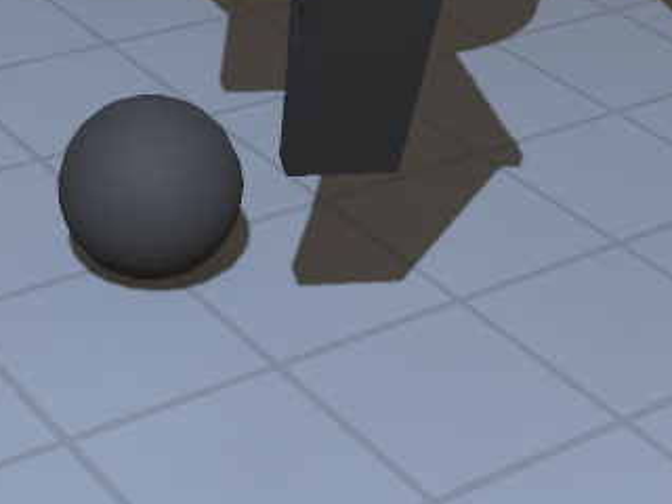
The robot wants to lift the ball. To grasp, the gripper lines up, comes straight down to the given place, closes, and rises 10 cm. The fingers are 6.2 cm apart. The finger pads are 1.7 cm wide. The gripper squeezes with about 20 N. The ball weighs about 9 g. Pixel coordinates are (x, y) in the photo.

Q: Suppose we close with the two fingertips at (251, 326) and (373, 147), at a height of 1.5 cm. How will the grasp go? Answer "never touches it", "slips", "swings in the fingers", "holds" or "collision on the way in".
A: never touches it
